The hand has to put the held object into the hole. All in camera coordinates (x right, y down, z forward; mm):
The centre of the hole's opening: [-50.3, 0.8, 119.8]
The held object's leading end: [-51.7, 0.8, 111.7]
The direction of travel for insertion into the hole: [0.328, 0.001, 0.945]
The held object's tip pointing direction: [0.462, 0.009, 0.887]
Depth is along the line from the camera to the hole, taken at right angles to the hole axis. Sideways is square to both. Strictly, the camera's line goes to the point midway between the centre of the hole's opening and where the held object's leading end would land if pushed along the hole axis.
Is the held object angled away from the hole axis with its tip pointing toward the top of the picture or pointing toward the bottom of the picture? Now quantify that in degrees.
1° down

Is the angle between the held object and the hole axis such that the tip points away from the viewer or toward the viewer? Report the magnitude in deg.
8° toward

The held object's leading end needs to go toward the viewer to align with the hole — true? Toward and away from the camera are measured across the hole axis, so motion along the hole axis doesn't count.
no
